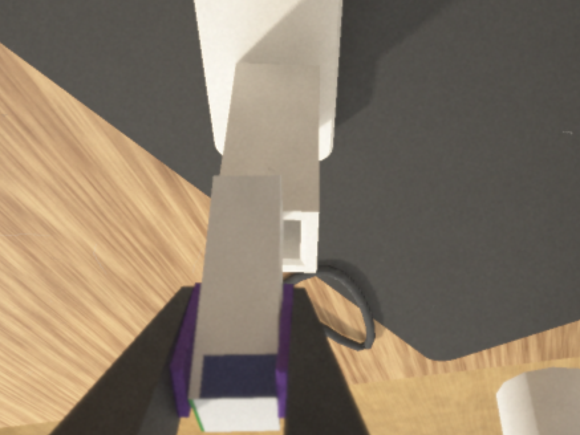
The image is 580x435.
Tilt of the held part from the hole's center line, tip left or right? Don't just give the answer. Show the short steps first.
Tip at [249, 198]
50 mm back along its center line: [237, 414]
If it were straight, that would be at [228, 413]
The difference has a component of 8.3 px right
At about 5.88 px/mm, that's 8.3 / 5.88 = 1.4 mm
Its tail end leans asin(1.4 / 50) = 2° that way, so its tip points left
=> left
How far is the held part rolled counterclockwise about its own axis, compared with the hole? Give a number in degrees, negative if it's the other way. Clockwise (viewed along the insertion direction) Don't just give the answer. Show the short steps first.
Across its tip, its midline runs from [217, 198] to [282, 197]
Matched to the hole, that would run from [217, 197] to [282, 198]
So it's rolled about 1° counterclockwise
=> 1
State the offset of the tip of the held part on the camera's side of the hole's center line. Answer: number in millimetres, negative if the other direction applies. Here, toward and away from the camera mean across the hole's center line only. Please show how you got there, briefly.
Tip at [249, 198], hole at [268, 243]
Gap along the axis ≈ 0.4 mm
Pushed straight in, it lands at [250, 196]
Its miss has a component of 44.4 px toward the camera
Scale that way ≈ 2.78 px/mm
Offset = 44.4 / 2.78 = 16.0 mm
=> 16.0
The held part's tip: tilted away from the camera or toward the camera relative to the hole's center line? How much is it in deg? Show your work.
If it were straight, the held part would be seen about 48° from end-on
It's seen about 48° from end-on
Its tail end leans 48 - 48 = 0°
=> 0°
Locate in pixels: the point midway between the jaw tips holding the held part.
[246, 305]
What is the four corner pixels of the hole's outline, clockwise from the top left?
[234, 221], [301, 223], [300, 262], [239, 261]
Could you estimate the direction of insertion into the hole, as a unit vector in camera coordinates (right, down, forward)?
[0.00, -0.80, 0.60]
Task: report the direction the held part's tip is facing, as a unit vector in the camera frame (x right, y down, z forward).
[-0.03, -0.80, 0.59]
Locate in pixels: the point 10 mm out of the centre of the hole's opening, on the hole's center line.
[266, 276]
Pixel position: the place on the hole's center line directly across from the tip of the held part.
[268, 244]
